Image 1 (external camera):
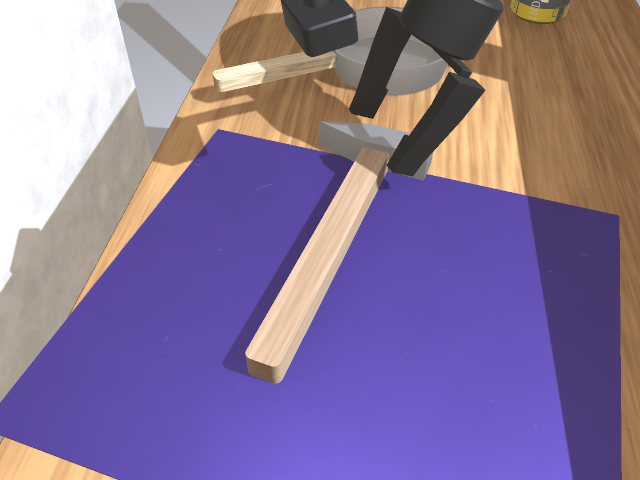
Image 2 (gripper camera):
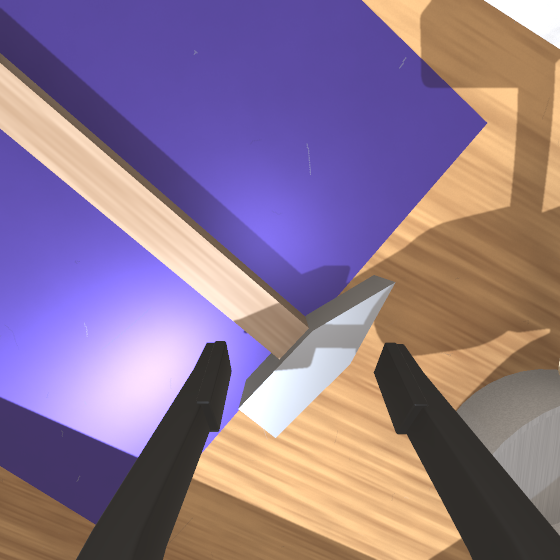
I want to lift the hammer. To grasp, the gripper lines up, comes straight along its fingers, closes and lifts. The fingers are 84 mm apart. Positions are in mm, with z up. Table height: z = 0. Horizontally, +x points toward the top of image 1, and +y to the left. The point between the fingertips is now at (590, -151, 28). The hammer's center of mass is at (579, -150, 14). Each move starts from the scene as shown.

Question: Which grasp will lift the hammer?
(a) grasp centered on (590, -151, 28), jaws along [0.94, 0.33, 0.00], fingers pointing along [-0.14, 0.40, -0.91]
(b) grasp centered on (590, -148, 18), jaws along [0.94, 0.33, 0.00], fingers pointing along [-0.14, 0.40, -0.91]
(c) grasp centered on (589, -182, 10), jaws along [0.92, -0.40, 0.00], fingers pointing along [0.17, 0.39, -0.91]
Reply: (c)

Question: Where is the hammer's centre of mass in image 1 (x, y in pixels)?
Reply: (377, 159)
